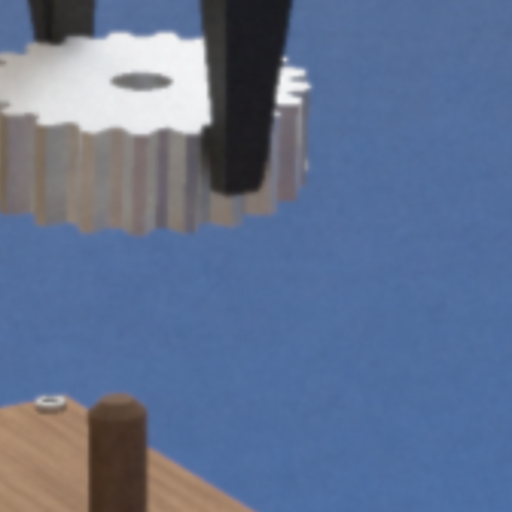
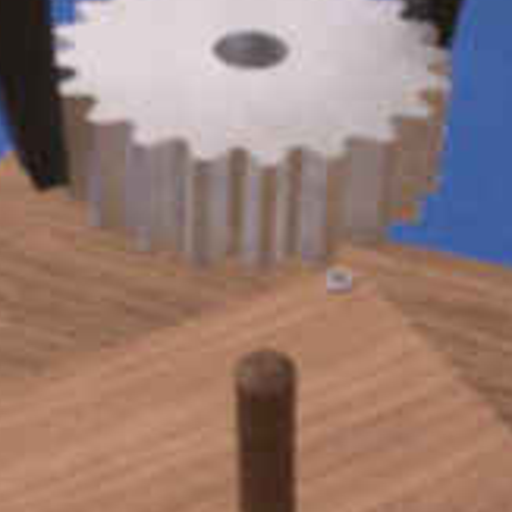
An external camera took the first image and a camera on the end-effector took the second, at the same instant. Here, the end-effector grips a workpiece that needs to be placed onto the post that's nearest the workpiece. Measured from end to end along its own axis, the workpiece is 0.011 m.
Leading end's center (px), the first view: [139, 178]
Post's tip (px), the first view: [117, 398]
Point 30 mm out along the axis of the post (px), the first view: [115, 140]
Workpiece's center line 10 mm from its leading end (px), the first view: [141, 93]
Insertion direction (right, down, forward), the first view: [-0.03, 0.98, 0.18]
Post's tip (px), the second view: [264, 361]
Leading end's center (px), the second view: [246, 153]
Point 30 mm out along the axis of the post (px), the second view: [260, 126]
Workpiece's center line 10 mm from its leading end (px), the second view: [250, 63]
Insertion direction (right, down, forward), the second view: [0.03, 0.88, 0.48]
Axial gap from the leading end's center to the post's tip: 0.025 m
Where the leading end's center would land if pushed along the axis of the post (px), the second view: [251, 344]
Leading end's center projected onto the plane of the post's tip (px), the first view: [140, 394]
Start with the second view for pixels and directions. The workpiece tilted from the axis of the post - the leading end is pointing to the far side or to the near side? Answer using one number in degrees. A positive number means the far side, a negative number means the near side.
-1
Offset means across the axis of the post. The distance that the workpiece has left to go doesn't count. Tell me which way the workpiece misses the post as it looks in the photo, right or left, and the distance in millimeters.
Left, 1 millimeter
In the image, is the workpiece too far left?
Yes
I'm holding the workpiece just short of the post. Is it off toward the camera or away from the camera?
It's off away from the camera.
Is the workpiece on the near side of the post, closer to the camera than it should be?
No
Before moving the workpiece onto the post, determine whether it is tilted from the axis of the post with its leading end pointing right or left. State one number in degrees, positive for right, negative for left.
-3
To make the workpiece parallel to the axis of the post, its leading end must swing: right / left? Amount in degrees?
Right, 3°
